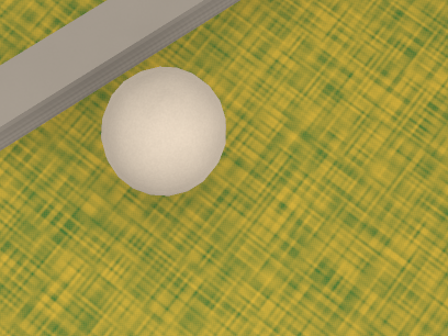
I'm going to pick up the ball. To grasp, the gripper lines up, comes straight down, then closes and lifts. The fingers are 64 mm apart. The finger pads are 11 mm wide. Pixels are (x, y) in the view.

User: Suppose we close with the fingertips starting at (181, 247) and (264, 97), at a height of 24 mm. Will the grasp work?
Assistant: No
